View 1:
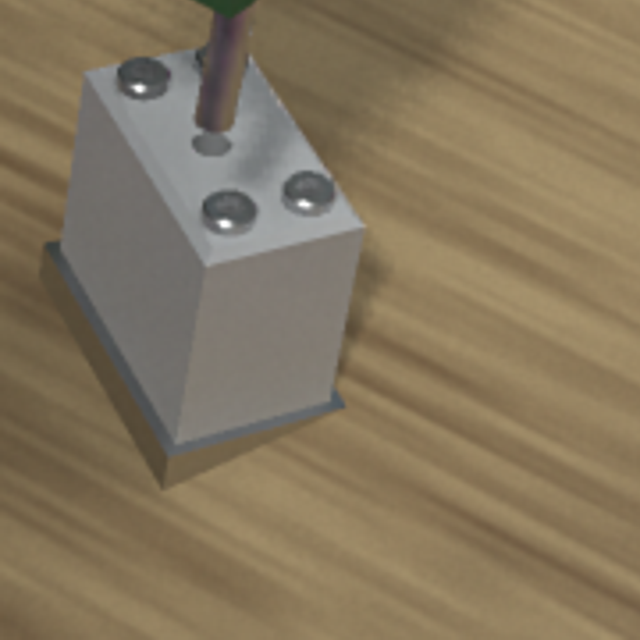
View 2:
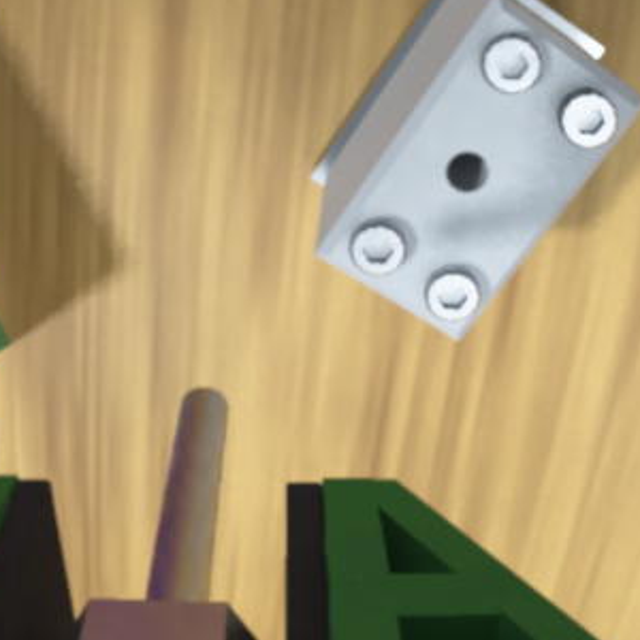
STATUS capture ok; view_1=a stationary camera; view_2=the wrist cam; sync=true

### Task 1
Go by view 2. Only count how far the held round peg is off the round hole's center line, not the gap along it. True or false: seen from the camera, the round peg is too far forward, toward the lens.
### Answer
False
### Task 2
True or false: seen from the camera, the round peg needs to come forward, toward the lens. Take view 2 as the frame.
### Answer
True
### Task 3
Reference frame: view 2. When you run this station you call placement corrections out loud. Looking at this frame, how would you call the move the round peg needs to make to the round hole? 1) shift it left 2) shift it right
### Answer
2
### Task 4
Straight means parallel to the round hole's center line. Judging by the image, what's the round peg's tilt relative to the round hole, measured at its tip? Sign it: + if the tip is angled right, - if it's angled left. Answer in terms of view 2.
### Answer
-4.4°
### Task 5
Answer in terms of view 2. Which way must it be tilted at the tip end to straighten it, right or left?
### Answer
right
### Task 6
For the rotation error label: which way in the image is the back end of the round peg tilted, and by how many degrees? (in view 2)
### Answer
Right, 4.4°
